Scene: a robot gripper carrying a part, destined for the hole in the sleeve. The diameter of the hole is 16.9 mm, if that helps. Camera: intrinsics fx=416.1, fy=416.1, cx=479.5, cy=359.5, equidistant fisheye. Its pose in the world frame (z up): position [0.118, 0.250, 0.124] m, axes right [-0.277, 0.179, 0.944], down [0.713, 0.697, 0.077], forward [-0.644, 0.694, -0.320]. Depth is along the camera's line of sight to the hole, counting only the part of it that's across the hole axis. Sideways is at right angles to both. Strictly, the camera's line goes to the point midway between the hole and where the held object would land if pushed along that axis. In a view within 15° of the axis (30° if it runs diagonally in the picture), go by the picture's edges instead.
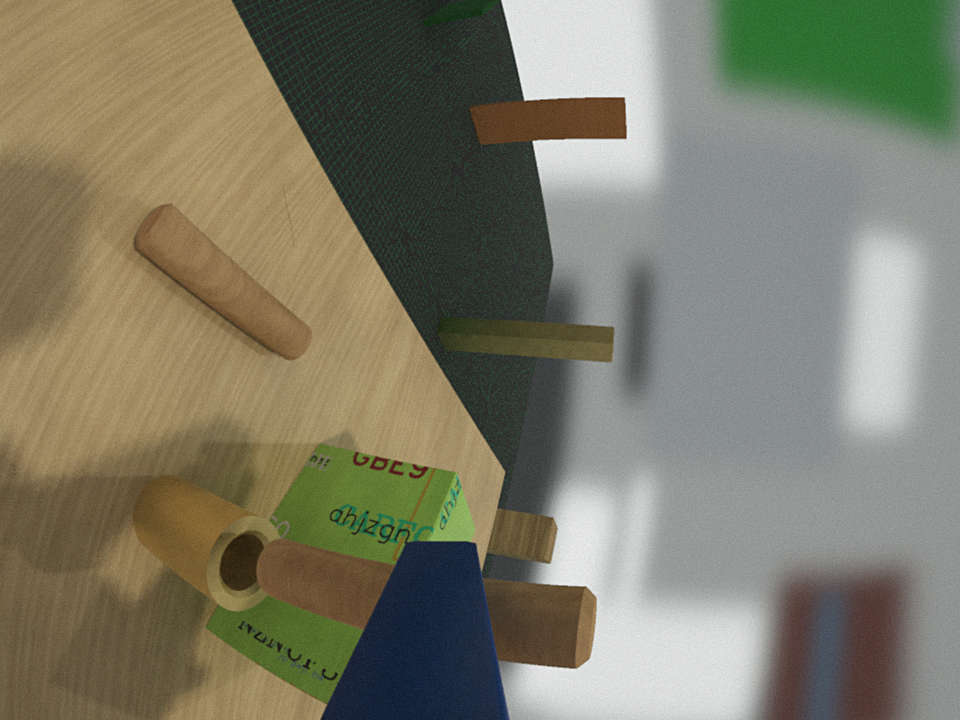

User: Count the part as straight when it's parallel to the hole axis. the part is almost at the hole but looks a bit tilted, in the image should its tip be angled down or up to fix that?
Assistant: its tip should be angled up.
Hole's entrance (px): (247, 564)
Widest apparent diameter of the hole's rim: 59 px
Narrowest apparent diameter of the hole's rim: 43 px
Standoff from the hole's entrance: 8.5 mm
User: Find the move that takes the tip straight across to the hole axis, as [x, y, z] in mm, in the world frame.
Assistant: [3.2, -0.4, 0.0]
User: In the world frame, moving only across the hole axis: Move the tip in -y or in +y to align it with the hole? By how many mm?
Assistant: -y, 0.4 mm
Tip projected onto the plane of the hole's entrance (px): (253, 555)
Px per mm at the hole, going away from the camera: 2.6
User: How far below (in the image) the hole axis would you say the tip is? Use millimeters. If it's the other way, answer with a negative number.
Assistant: -3.2
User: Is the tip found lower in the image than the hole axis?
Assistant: No
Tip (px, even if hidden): (274, 566)
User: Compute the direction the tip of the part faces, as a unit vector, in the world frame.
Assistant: [0.08, 0.11, -0.99]
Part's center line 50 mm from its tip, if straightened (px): (455, 636)
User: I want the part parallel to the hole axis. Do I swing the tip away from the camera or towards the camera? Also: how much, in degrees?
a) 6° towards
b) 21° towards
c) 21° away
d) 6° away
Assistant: a
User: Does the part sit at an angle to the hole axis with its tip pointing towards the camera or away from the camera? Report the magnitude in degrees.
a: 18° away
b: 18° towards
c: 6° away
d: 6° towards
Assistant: c
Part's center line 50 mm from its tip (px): (453, 613)
